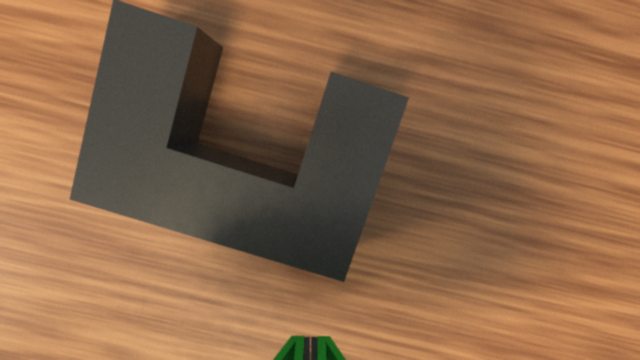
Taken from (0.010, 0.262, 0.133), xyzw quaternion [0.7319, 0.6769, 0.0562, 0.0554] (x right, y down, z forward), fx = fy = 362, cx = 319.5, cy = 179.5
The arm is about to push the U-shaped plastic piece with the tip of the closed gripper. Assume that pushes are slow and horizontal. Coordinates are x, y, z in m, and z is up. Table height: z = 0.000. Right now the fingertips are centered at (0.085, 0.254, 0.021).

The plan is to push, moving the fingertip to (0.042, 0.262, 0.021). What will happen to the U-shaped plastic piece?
It slides, and turns counterclockwise by about 15° (seen from above).

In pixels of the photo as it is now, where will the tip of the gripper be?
(325, 224)
